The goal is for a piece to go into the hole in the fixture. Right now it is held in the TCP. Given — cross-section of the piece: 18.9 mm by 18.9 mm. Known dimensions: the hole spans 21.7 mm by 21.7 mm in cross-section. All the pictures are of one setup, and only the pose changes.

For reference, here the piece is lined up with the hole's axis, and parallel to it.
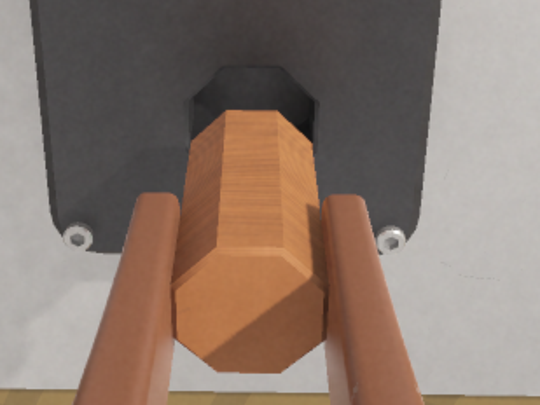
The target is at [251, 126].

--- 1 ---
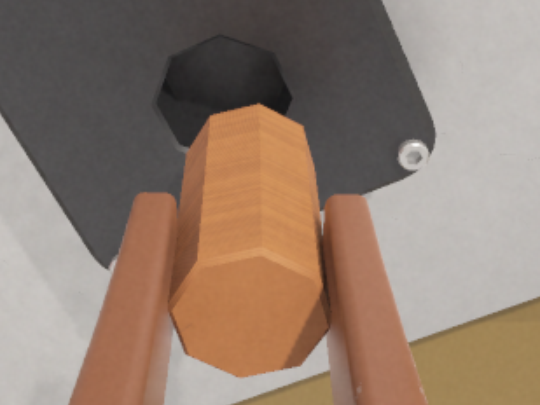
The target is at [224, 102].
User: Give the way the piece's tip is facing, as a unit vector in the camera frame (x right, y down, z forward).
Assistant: [0.01, -0.42, 0.91]

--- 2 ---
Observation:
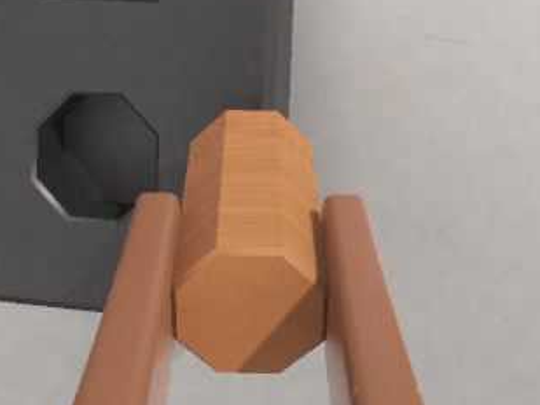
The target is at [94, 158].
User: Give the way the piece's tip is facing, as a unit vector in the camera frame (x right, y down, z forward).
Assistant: [0.01, -0.39, 0.92]

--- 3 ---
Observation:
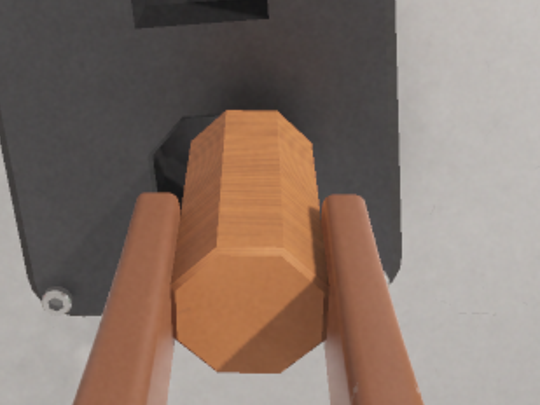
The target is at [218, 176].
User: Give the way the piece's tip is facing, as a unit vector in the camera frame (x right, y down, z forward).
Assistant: [0.01, -0.39, 0.92]

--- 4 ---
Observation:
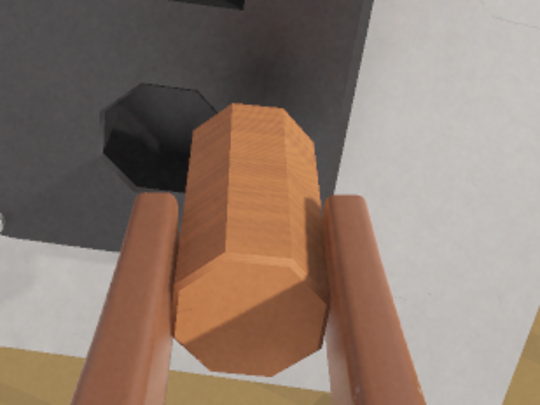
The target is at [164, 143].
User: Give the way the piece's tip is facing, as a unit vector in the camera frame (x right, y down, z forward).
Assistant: [0.01, -0.44, 0.90]

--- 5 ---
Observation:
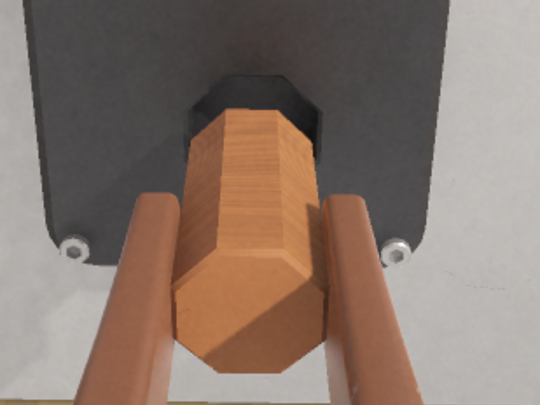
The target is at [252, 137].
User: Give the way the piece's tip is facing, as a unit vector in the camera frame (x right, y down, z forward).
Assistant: [0.01, -0.40, 0.92]

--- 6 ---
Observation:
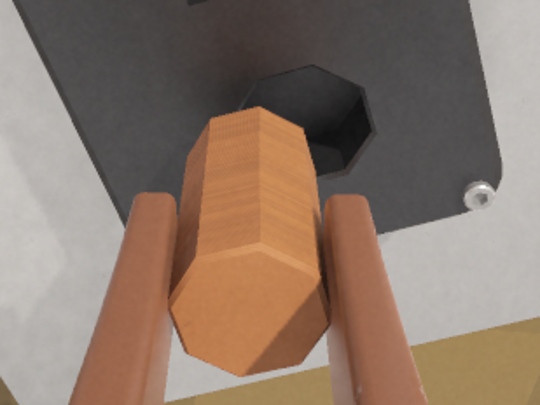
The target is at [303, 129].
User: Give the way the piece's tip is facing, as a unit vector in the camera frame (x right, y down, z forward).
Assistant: [0.01, -0.39, 0.92]

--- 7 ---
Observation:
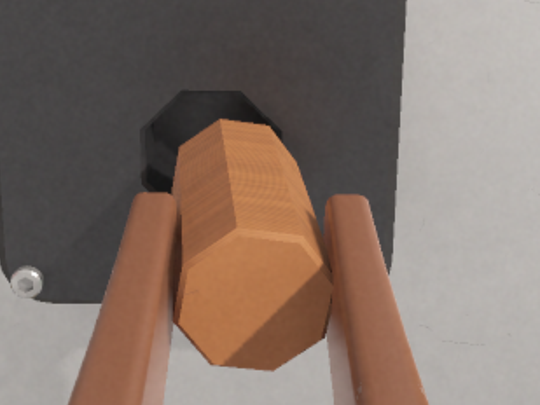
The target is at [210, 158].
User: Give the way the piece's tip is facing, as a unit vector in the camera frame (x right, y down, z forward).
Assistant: [-0.08, -0.29, 0.95]
